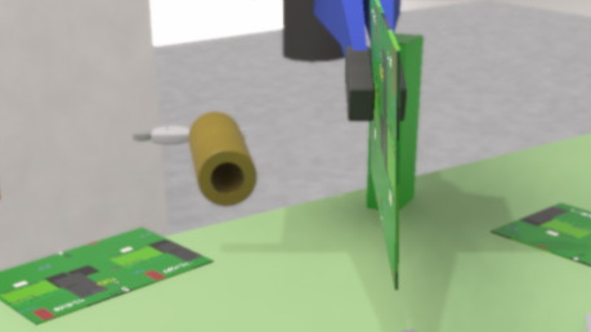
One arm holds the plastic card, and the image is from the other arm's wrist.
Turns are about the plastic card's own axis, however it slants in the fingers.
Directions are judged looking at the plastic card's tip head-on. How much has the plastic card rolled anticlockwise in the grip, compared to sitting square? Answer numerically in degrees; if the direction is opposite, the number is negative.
+3

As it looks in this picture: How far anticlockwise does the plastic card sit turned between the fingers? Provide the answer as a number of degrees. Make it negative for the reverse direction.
+3
